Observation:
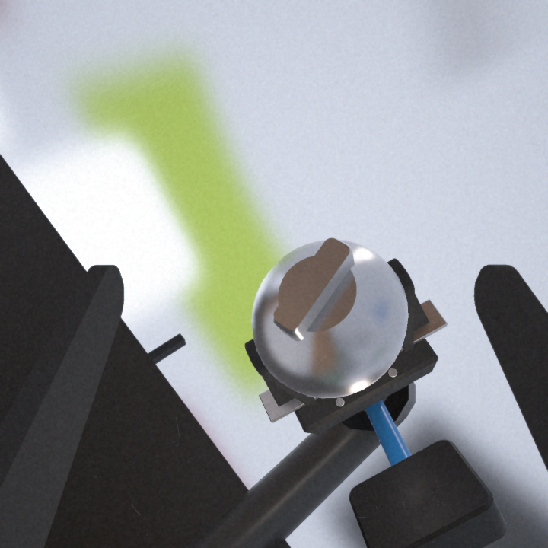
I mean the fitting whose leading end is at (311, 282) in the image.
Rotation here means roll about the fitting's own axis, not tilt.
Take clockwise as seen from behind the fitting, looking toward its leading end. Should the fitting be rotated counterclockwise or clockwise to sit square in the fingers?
Counterclockwise

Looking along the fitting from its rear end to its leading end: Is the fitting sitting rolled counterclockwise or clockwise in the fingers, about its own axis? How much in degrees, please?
27 deg clockwise

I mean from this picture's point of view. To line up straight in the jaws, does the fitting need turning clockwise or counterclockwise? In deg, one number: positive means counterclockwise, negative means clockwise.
-27
